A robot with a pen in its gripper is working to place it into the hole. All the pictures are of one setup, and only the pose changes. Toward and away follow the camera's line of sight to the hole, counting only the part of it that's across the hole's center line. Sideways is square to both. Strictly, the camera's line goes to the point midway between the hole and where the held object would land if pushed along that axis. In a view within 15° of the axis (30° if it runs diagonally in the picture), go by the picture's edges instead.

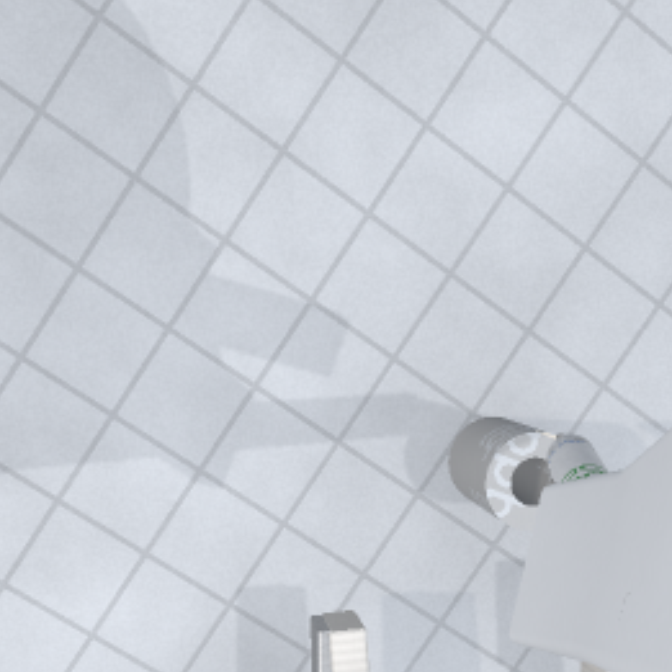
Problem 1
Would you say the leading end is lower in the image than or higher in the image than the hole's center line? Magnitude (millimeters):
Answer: Higher, 9.8 mm

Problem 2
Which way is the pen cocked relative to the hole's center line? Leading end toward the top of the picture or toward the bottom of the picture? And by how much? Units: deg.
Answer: Up, 10°

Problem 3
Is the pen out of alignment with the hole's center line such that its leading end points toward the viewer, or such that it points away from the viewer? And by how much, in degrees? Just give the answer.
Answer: Away, 11°
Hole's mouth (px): (534, 481)
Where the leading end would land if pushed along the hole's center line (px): (552, 433)

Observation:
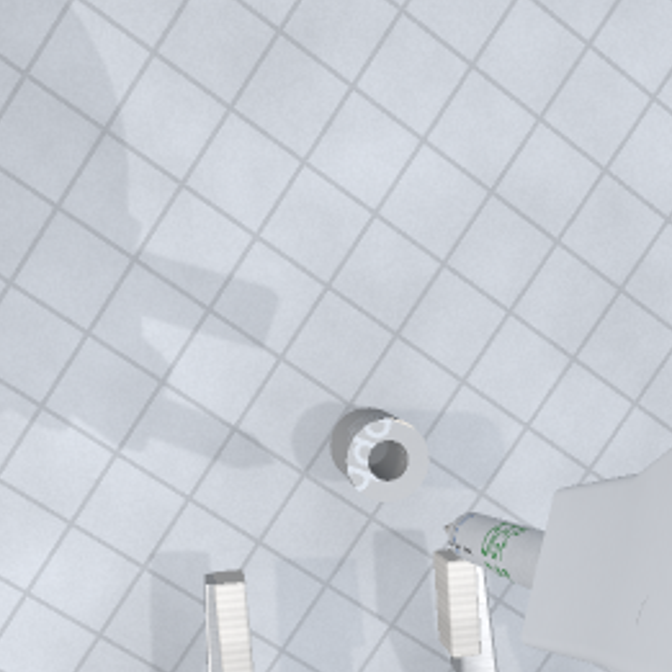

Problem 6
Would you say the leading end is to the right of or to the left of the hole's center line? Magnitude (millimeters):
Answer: Right, 2.5 mm

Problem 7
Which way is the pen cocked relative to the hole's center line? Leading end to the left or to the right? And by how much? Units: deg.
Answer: Right, 1°

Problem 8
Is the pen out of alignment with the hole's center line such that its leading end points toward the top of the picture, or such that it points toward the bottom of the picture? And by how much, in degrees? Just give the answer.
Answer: Down, 7°

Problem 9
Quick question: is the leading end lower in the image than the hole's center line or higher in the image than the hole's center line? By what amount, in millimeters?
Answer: Lower, 6.3 mm
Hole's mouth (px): (388, 460)
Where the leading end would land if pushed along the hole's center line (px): (398, 487)

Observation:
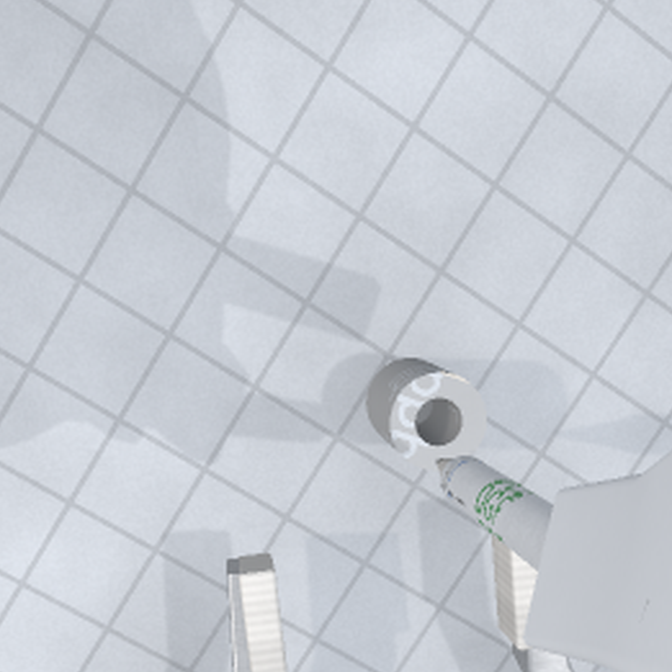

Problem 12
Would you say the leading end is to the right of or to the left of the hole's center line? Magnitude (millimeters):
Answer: Left, 2.1 mm

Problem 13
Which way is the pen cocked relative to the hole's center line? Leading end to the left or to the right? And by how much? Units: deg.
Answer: 0°

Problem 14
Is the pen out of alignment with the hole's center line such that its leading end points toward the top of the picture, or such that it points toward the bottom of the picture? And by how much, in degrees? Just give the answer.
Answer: Down, 1°

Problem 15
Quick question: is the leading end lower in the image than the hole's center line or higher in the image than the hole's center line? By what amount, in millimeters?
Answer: Lower, 5.8 mm
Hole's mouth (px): (438, 422)
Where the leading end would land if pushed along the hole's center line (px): (427, 451)
